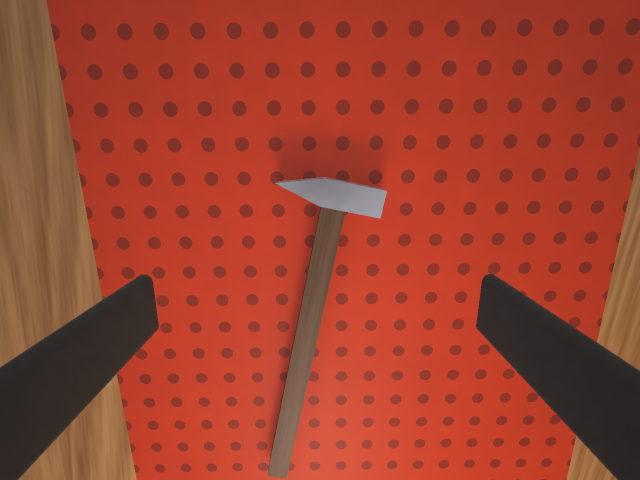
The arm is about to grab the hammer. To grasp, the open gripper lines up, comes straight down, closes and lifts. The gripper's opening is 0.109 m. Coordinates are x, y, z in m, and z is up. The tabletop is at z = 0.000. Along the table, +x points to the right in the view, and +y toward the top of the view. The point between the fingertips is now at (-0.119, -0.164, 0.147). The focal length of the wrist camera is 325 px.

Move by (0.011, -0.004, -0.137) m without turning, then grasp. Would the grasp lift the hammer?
Yes

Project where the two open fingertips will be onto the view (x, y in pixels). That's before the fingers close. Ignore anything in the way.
(259, 228) and (404, 228)

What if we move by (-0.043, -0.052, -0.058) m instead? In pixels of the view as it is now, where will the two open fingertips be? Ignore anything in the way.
(141, 344) and (339, 344)

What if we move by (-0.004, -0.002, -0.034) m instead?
(186, 274) and (431, 274)

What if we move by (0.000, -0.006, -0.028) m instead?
(191, 287) and (444, 287)

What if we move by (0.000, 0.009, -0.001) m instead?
(155, 277) and (479, 277)

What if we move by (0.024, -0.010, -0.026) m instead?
(246, 298) and (501, 297)

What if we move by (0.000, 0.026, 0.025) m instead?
(96, 249) and (536, 249)
